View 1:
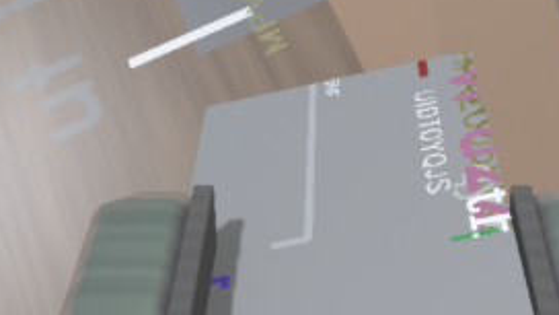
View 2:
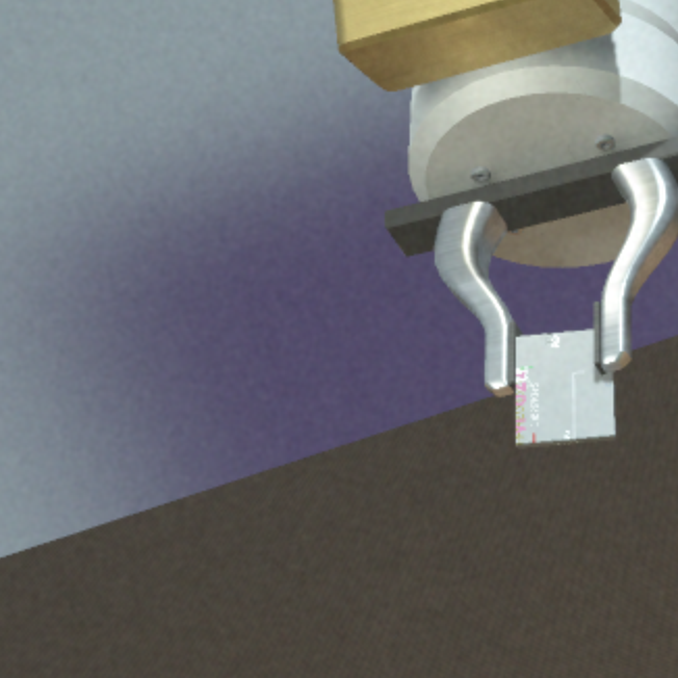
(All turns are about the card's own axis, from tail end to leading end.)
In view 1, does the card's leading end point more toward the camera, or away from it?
away
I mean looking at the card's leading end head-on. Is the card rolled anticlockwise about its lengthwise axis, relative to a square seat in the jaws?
no
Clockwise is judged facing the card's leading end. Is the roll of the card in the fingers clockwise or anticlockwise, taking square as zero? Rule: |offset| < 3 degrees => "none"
clockwise
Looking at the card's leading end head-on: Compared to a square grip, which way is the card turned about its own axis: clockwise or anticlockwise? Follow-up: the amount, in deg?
13 degrees clockwise
